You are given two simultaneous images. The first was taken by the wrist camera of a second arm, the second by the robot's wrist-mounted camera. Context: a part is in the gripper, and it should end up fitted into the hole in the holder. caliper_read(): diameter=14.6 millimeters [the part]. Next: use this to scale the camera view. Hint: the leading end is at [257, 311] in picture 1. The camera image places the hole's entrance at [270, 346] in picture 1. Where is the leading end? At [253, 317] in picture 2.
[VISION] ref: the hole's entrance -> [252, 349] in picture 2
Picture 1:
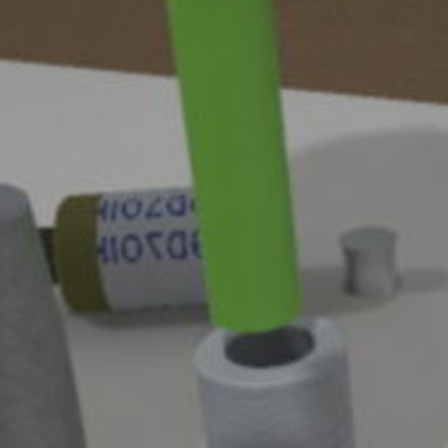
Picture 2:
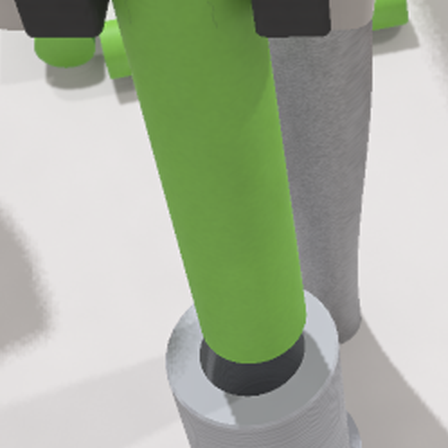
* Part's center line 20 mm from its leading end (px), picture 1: [242, 192]
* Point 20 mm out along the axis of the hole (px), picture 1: [256, 231]
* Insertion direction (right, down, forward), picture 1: [0.06, 0.90, 0.42]
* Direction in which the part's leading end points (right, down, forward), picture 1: [0.06, 0.90, 0.42]
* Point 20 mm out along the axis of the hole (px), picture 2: [236, 272]
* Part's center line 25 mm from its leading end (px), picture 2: [232, 212]
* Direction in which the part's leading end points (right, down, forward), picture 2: [-0.05, 0.63, 0.77]
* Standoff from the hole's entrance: 6.7 mm
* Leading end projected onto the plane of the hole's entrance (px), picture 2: [258, 341]
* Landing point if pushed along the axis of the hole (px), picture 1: [261, 348]
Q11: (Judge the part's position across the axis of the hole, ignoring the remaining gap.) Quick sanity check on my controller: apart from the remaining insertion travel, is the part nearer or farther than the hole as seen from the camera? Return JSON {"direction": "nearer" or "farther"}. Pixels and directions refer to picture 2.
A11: {"direction": "farther"}
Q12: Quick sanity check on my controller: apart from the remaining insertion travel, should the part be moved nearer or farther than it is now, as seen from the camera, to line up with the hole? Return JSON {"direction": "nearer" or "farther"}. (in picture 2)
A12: {"direction": "nearer"}
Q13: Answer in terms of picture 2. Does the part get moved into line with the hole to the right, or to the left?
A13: left
